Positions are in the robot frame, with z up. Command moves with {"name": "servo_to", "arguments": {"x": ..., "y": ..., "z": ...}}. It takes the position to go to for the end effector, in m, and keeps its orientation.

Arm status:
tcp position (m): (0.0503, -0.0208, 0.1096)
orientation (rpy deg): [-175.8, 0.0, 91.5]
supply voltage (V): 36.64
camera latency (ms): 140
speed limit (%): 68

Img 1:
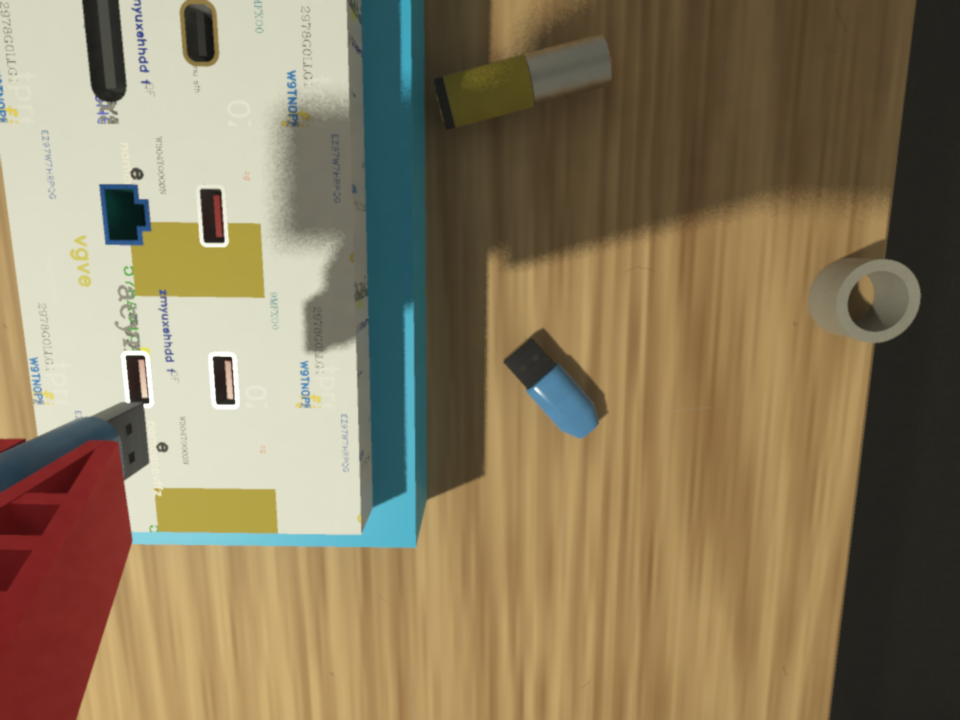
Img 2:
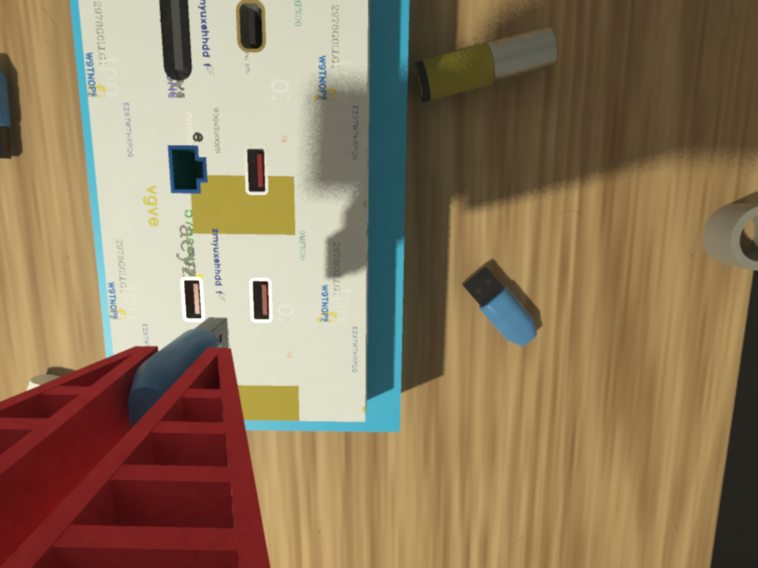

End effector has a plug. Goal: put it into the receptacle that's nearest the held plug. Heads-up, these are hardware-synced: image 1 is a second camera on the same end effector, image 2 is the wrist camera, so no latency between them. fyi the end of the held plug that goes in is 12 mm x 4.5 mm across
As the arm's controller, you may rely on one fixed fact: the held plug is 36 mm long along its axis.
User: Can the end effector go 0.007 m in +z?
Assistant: {"name": "servo_to", "arguments": {"x": 0.0503, "y": -0.0208, "z": 0.1166}}
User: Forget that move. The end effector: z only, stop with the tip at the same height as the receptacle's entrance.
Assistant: {"name": "servo_to", "arguments": {"x": 0.0503, "y": -0.0208, "z": 0.0702}}
